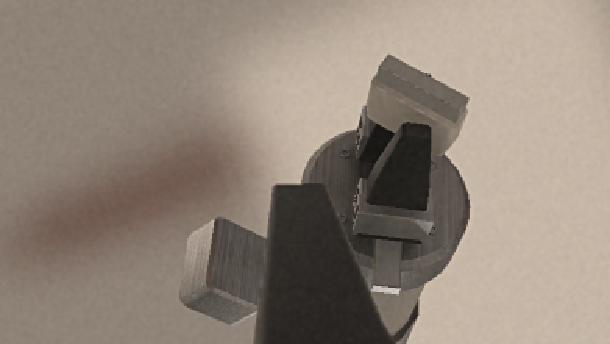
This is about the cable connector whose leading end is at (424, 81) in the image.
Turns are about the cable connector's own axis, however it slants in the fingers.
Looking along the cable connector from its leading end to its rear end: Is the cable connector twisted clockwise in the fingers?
yes

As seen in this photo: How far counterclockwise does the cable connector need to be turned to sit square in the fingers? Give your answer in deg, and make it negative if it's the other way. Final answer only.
29

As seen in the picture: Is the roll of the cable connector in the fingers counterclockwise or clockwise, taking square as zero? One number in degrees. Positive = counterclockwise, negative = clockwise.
-29

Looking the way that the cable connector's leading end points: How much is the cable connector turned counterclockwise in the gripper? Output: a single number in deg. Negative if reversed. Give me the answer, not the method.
29
